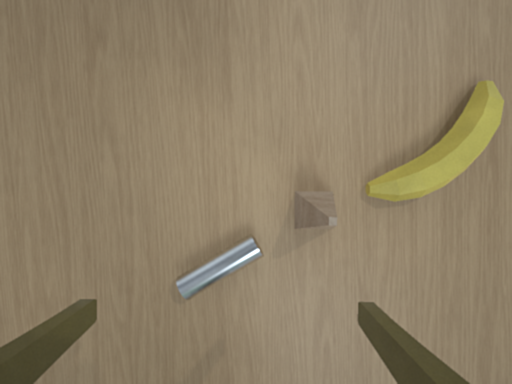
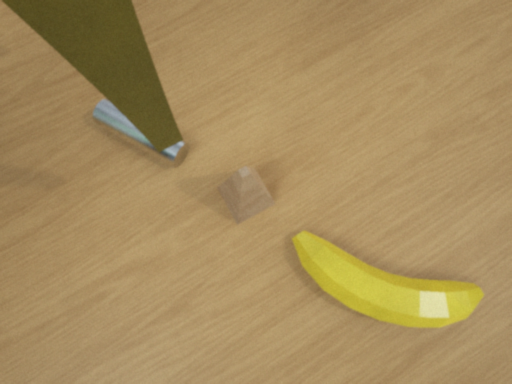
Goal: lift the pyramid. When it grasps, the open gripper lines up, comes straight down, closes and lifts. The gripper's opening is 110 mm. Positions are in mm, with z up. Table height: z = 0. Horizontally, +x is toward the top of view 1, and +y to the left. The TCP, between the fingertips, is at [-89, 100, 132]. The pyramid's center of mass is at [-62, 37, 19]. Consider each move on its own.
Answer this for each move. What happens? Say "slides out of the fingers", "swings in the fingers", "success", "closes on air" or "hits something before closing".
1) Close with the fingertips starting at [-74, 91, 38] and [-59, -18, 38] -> success
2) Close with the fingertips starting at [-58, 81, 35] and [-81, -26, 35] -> success
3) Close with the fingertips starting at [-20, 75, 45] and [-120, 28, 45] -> closes on air
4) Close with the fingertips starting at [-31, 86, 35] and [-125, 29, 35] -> closes on air
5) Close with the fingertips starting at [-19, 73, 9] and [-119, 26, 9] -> slides out of the fingers
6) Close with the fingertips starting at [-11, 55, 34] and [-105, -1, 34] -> slides out of the fingers
